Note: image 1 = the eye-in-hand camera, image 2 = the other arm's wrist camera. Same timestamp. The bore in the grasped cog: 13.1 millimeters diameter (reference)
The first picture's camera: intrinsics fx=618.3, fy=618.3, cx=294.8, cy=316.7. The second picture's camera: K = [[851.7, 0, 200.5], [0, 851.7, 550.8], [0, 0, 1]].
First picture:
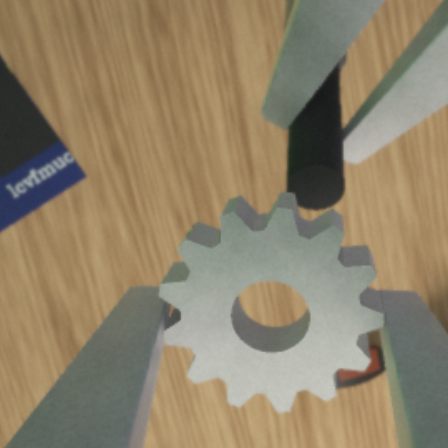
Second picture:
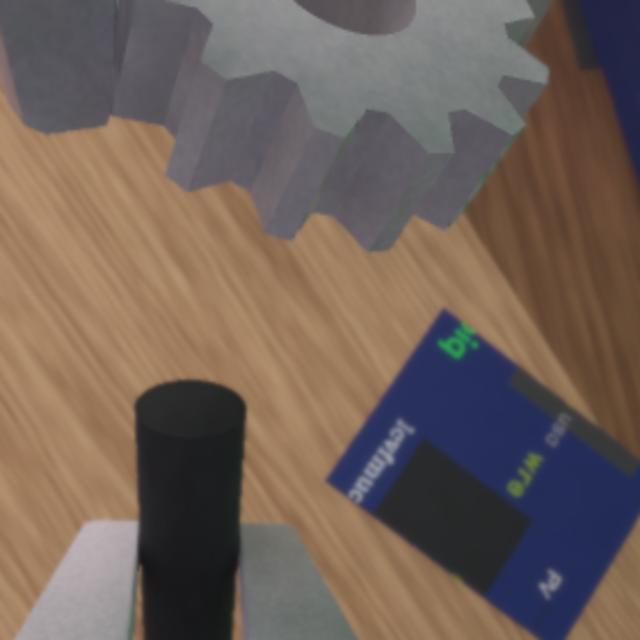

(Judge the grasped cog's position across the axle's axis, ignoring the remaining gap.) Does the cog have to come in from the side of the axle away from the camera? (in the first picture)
No
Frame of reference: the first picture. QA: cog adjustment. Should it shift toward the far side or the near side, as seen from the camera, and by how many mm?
Far side, 4.4 mm
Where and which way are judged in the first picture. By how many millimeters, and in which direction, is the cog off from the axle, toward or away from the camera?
4.4 mm toward the camera
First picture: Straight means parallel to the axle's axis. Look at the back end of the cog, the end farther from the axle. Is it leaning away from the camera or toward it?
Toward it
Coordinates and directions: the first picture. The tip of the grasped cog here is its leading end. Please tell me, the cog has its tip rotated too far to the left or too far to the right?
Too far to the right.
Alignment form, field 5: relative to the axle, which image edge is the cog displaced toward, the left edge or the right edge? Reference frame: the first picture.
Left edge
